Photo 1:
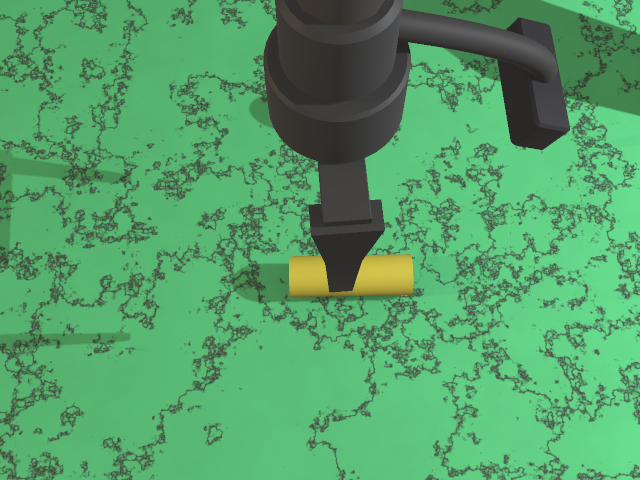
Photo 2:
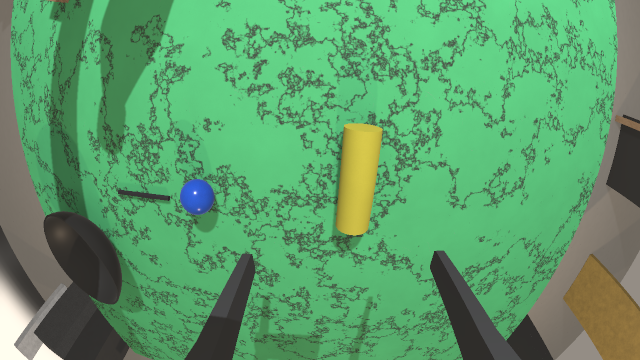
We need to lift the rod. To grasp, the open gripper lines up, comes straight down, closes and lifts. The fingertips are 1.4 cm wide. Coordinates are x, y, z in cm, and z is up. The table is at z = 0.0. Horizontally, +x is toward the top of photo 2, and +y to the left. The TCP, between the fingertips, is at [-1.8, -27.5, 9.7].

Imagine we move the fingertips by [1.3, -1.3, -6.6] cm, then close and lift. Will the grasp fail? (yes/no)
yes

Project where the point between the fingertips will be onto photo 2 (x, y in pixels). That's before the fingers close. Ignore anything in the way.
[357, 189]
